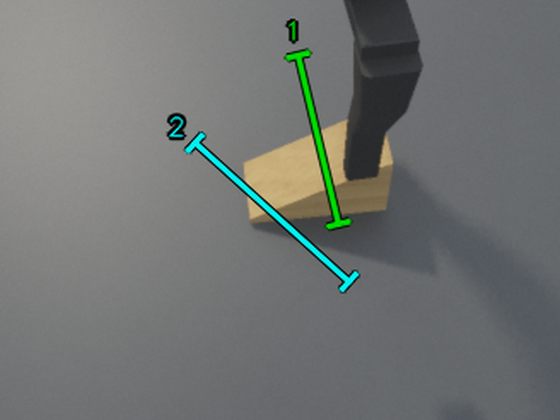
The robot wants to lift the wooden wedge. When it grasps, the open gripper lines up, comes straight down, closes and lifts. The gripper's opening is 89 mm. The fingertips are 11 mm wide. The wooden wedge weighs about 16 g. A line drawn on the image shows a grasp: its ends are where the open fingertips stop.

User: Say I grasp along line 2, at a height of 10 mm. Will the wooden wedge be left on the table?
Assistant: Yes.
